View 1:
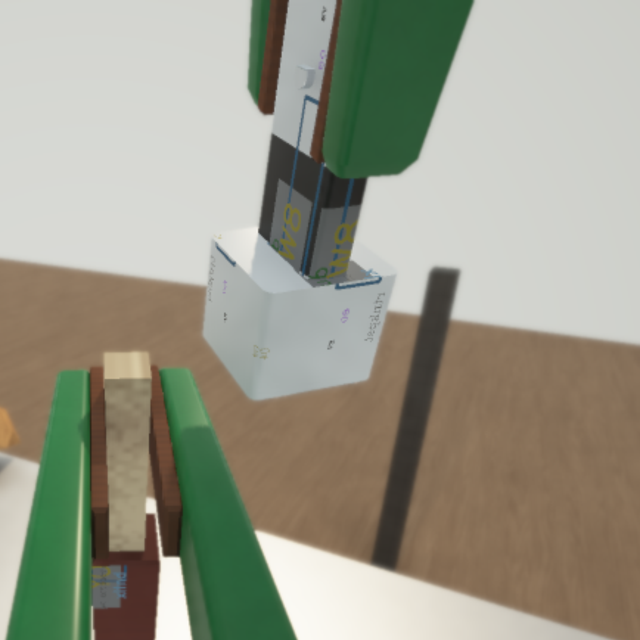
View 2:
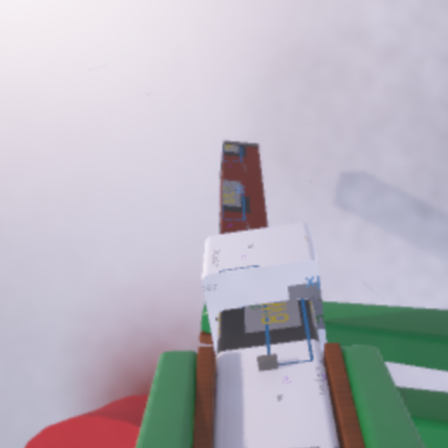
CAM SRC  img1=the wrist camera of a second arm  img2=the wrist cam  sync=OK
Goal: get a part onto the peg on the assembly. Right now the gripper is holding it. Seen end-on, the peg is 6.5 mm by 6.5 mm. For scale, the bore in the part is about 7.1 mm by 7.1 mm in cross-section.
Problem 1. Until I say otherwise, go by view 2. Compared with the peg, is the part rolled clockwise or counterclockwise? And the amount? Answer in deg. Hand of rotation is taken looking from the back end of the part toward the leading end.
14° counterclockwise
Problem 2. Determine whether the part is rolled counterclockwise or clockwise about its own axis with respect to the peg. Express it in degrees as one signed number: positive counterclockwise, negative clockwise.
+14
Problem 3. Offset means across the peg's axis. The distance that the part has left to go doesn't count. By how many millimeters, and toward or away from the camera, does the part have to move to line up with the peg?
21.5 mm away from the camera.
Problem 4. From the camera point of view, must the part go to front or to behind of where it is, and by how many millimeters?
To behind, 21.5 mm
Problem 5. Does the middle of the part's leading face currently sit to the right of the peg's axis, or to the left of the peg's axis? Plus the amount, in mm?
3.9 mm right
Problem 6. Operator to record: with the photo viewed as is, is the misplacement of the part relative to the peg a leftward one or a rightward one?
Rightward
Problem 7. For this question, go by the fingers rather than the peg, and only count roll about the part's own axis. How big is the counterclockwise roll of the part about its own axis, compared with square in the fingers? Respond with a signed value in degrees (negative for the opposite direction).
+7
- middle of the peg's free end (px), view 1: (127, 364)
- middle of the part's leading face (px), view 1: (281, 356)
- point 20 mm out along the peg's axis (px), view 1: (129, 234)
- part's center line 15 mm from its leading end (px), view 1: (298, 259)
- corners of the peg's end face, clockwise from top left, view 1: (103, 352), (148, 351), (151, 377), (104, 378)
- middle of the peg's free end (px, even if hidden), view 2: (248, 380)
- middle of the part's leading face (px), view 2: (263, 276)
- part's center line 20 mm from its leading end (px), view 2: (267, 331)
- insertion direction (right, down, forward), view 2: [0.01, -0.53, 0.85]
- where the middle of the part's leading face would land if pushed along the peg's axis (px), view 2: (263, 274)
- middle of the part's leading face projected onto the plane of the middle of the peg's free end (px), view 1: (280, 363)
